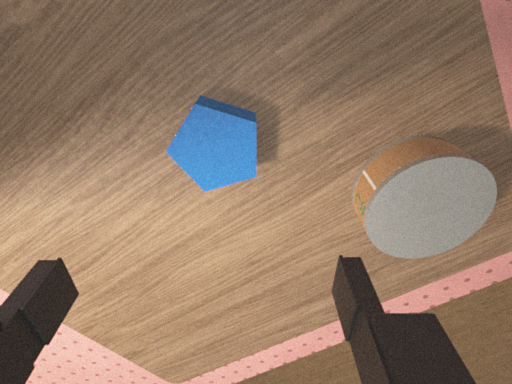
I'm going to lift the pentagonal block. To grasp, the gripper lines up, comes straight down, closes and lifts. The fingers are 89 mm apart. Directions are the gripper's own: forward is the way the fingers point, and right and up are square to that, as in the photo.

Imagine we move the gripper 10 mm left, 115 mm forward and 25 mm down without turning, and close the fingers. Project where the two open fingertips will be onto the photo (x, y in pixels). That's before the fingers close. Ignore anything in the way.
[152, 174] and [276, 173]

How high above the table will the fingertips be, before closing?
9 mm

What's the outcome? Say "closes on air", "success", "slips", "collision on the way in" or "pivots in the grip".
success
